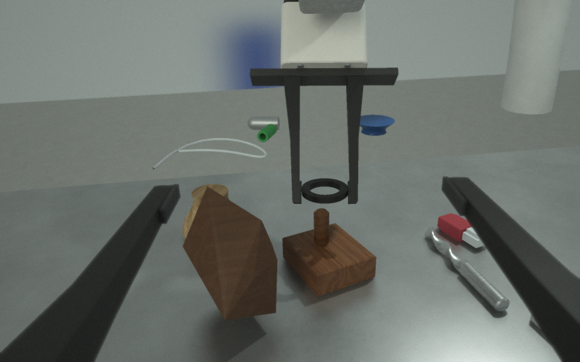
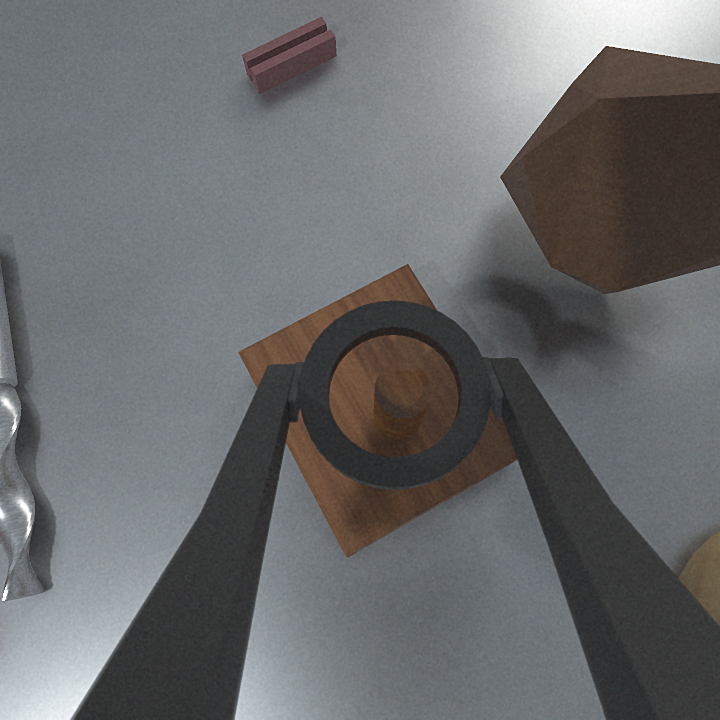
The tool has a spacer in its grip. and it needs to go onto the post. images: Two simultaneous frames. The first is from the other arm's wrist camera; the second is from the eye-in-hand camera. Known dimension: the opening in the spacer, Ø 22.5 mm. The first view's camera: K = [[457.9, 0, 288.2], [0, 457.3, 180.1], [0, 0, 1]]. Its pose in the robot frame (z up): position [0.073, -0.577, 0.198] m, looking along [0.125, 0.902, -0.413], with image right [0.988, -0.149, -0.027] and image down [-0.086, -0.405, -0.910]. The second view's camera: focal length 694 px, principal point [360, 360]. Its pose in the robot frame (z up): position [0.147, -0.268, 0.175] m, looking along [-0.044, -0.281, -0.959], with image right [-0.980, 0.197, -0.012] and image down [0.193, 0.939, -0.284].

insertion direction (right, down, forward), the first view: [0.03, 0.91, 0.41]
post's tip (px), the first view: [321, 210]
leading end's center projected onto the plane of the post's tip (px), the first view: [324, 207]
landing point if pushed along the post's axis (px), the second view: [391, 410]
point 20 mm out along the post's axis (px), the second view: [409, 357]
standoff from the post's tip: 11.4 mm

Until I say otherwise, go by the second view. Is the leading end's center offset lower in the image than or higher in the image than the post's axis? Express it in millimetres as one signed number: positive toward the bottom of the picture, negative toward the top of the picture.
+4.4

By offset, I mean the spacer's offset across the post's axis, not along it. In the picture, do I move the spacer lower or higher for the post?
Move it higher in the picture.
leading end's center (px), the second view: [393, 396]
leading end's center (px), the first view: [324, 193]
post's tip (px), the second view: [403, 387]
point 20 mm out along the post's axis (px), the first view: [321, 184]
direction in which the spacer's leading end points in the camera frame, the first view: [0.03, 0.91, 0.41]
